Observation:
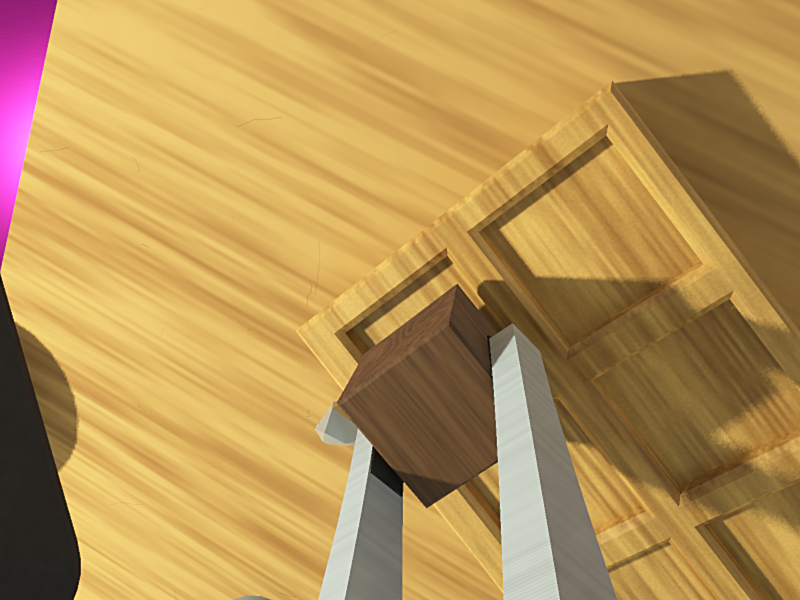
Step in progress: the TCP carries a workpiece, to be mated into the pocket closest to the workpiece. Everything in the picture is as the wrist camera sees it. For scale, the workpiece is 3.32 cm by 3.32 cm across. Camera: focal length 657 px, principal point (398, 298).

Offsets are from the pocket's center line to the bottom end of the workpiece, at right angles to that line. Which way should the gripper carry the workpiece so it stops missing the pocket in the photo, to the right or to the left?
It should carry it to the left.

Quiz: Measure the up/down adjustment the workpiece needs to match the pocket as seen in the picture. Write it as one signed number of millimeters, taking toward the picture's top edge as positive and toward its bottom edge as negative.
+0.8 mm

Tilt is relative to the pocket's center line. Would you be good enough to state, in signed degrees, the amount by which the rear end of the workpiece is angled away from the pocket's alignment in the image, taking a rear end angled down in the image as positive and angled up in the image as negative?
-2°

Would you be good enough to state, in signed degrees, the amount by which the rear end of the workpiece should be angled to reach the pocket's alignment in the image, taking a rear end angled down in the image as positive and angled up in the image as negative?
+2°

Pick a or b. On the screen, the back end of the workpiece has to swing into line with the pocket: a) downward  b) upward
a

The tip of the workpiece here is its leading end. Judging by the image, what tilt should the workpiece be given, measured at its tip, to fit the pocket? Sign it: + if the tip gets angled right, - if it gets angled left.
9°

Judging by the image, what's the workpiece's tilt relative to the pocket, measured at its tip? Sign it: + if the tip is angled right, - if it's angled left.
-9°

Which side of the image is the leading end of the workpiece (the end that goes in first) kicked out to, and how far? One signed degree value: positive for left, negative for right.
9°
